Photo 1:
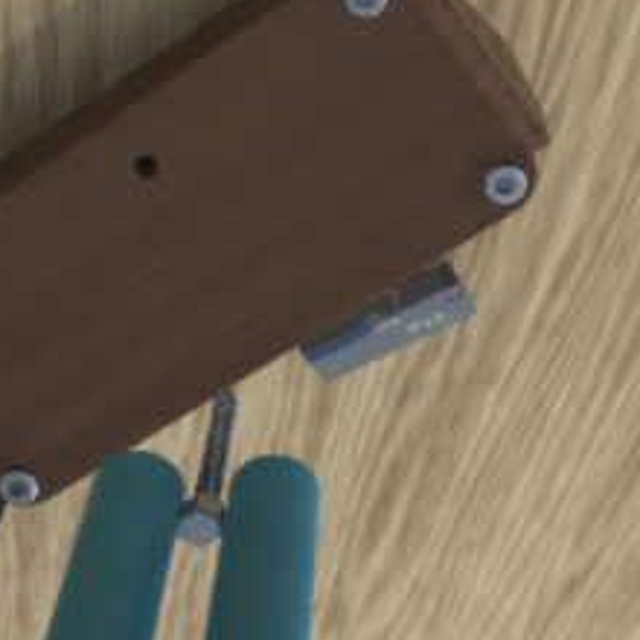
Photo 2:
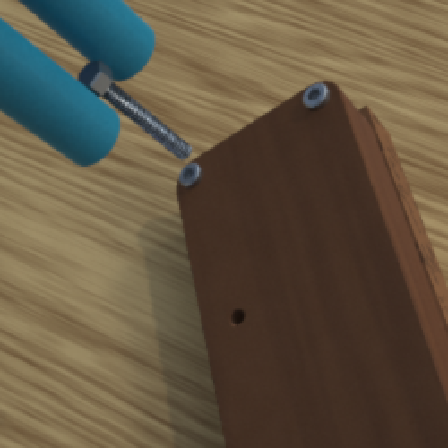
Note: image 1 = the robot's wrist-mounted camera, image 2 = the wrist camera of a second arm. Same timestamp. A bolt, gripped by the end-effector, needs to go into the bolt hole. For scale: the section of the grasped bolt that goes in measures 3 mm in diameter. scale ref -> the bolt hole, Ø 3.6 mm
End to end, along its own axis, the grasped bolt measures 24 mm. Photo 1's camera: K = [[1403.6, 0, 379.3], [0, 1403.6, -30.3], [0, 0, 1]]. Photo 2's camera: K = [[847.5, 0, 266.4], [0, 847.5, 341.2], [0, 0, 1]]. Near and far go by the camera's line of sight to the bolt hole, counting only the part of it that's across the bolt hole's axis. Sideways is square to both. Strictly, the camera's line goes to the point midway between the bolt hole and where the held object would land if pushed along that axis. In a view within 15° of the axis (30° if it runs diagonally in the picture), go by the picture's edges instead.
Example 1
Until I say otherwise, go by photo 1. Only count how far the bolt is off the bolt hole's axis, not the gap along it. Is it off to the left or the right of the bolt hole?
right
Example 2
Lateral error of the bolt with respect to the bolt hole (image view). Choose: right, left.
Right
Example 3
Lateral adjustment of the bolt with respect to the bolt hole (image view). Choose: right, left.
Left
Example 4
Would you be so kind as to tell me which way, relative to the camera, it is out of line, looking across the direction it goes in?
Away from the camera
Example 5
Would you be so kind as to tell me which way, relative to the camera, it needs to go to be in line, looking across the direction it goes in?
Toward the camera
